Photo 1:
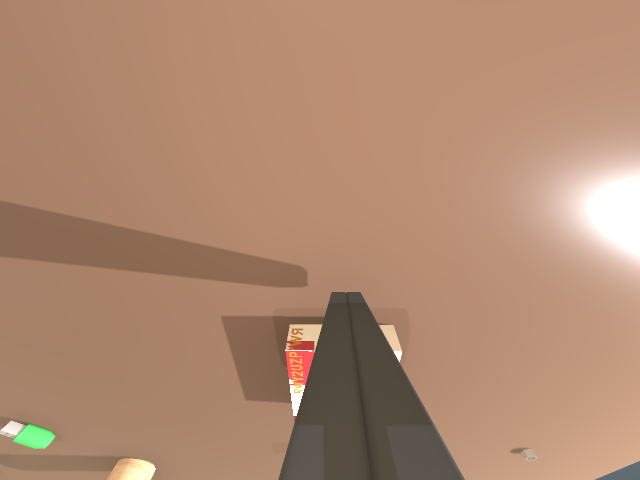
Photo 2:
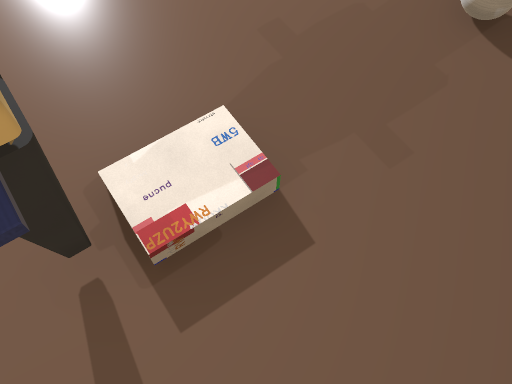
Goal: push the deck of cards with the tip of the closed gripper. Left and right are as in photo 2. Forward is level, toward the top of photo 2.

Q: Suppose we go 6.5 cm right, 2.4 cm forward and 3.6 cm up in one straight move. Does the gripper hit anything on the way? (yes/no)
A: no
